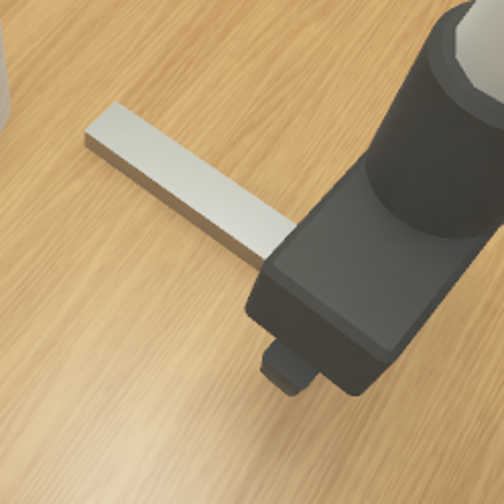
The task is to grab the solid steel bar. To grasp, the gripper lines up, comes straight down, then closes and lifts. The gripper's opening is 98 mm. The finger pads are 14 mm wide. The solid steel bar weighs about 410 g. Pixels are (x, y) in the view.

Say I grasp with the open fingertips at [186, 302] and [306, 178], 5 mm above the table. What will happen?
It's held firmly, and lifts cleanly.
